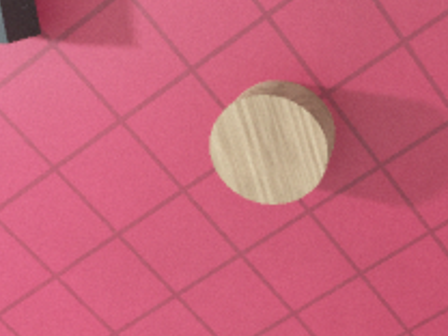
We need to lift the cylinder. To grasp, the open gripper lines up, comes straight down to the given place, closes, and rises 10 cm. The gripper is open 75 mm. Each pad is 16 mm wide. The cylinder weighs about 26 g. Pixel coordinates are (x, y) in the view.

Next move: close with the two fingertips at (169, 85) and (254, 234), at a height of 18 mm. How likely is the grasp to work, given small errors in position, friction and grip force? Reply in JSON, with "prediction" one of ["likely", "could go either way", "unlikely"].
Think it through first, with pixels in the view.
Way in: clear.
The fingers overlap it by 5 mm from their tips.
They meet a corner or a slope.
That's too steep for friction to hold.
Answer: {"prediction": "unlikely"}
